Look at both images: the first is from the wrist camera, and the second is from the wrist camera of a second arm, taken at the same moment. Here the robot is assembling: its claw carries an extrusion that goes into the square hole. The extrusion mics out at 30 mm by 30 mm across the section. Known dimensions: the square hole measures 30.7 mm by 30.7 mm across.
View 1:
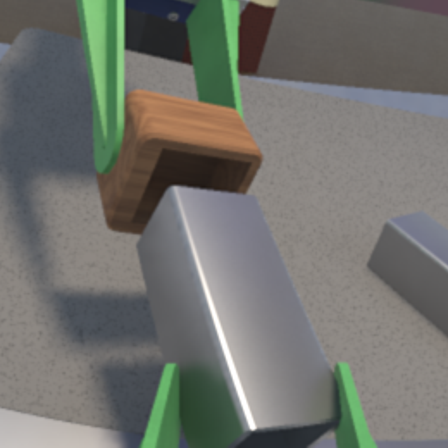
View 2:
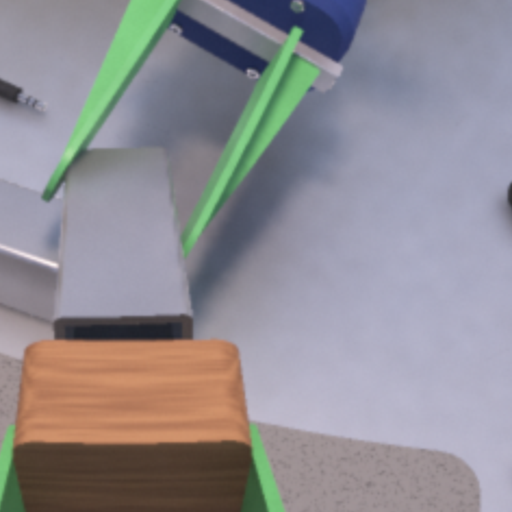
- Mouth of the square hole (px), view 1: [191, 193]
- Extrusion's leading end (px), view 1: [196, 223]
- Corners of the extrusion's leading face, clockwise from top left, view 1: [169, 185], [259, 196], [219, 255], [133, 248]
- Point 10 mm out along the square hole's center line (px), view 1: [199, 214]
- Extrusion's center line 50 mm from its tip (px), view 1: [243, 365]
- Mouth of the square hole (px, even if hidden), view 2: [123, 394]
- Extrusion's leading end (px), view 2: [124, 364]
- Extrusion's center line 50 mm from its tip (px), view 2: [120, 237]
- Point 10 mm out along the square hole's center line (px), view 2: [123, 359]
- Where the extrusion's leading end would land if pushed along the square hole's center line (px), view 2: [124, 402]
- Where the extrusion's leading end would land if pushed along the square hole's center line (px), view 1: [187, 200]
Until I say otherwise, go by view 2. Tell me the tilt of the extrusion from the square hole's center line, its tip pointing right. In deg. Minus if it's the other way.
1
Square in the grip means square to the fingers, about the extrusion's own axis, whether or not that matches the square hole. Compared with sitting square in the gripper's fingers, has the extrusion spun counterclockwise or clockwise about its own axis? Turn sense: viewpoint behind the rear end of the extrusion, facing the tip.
Clockwise
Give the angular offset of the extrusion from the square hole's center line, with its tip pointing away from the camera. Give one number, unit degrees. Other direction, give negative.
-7
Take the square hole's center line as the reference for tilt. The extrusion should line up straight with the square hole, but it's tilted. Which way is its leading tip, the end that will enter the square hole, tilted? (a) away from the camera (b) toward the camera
b
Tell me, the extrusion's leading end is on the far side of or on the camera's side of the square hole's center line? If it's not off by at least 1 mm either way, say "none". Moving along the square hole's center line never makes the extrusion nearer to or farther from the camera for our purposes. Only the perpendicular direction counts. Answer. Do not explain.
Far side
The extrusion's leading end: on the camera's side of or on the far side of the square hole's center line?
Far side
